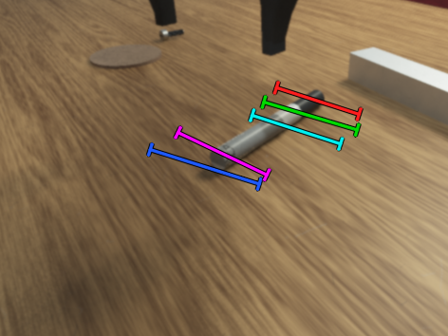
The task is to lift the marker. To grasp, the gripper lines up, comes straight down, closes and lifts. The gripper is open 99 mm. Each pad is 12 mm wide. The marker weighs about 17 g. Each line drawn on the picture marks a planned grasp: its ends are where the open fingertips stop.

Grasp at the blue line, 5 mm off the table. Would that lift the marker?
No.
